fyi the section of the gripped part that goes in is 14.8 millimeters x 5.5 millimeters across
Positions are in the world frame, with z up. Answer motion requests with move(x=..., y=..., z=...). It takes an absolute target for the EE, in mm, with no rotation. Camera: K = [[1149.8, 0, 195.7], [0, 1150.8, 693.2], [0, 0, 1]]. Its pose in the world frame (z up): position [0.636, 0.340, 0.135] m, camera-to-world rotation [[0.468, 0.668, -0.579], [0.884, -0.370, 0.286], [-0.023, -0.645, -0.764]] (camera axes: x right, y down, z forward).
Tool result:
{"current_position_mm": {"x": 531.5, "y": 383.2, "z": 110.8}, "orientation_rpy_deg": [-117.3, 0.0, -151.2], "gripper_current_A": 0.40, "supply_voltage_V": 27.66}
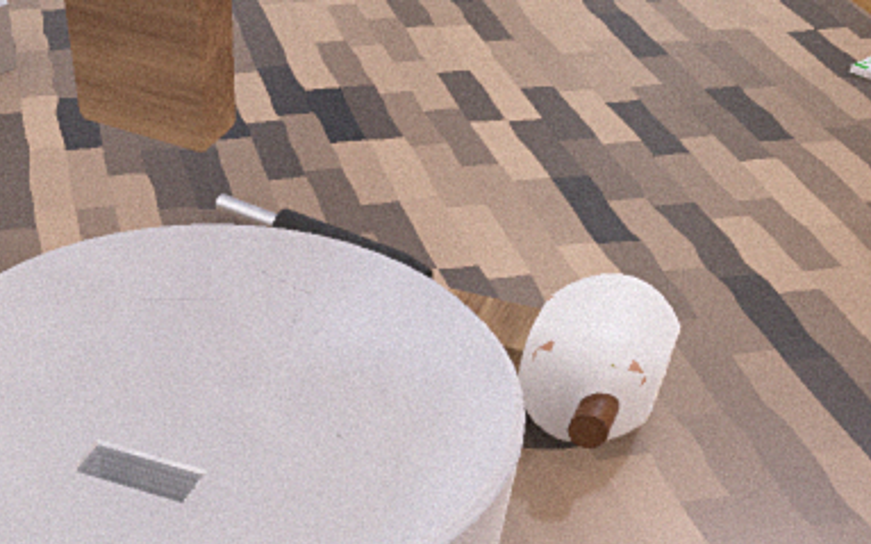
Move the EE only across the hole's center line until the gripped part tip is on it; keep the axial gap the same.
move(x=528.3, y=379.7, z=110.8)
